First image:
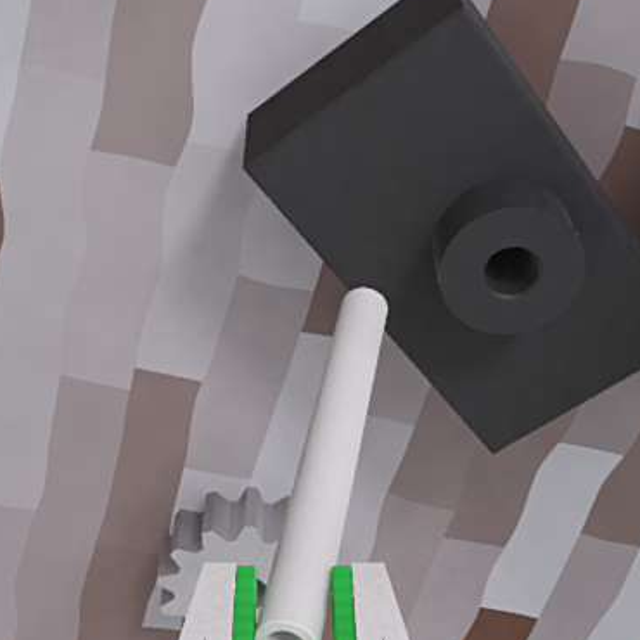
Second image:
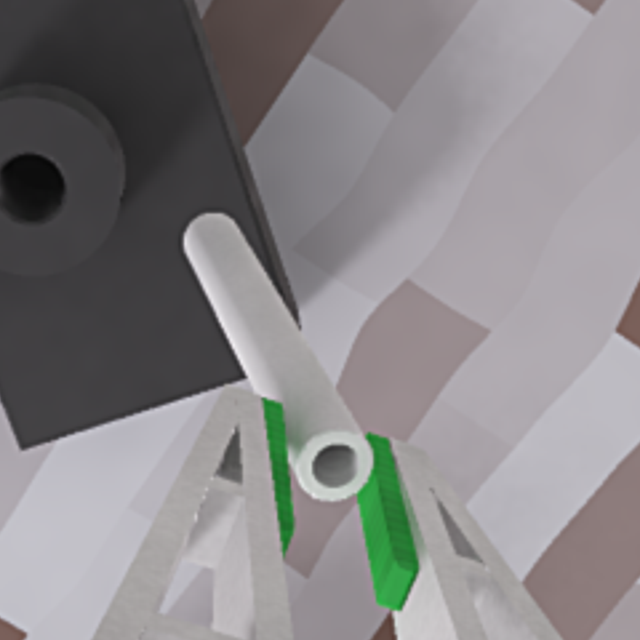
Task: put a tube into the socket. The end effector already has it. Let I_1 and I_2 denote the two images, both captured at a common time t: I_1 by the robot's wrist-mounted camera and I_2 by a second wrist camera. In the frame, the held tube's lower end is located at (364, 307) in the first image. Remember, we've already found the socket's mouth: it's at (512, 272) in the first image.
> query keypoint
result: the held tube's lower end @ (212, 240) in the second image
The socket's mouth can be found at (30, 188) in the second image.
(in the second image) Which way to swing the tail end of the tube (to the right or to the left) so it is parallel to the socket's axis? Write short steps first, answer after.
Tip at (212, 240)
50 mm back along its center line: (292, 387)
If it were straight, that would be at (210, 366)
The difference has a component of 82.9 px to the right
At about 10.07 px/mm, that's 82.9 / 10.07 = 8.2 mm
Its tail end leans asin(8.2 / 50) = 9° that way, so its tip points to the left
Final answer: Left
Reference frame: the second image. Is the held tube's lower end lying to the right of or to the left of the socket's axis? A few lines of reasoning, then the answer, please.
Tip at (212, 240), socket at (30, 188)
Gap along the axis ≈ 6.3 mm
Pushed straight in, it lands at (212, 228)
Its miss has a component of 181.6 px to the right
Scale that way ≈ 7.79 px/mm
Offset = 181.6 / 7.79 = 23.3 mm
Final answer: Right
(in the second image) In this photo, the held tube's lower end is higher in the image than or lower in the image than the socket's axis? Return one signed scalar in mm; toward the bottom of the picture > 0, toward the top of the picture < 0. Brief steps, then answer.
Tip at (212, 240), socket at (30, 188)
Gap along the axis ≈ 6.3 mm
Pushed straight in, it lands at (212, 228)
Its miss has a component of 38.4 px toward the bottom of the picture
Scale that way ≈ 7.68 px/mm
Offset = 38.4 / 7.68 = 5.0 mm
Final answer: +5.0
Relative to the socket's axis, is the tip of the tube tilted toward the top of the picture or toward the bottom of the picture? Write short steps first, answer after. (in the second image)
Tip at (212, 240)
50 mm back along its center line: (292, 387)
If it were straight, that would be at (210, 366)
The difference has a component of 22.6 px toward the bottom of the picture
At about 9.54 px/mm, that's 22.6 / 9.54 = 2.4 mm
Its tail end leans asin(2.4 / 50) = 3° that way, so its tip points toward the top of the picture
Final answer: Up
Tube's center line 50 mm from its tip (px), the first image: (313, 523)
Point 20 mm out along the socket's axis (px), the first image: (534, 341)
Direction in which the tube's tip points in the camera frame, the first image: [0.17, -0.54, 0.82]
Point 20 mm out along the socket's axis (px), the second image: (13, 226)
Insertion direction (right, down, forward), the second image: [0.03, -0.38, 0.93]
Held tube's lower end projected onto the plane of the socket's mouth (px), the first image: (362, 287)
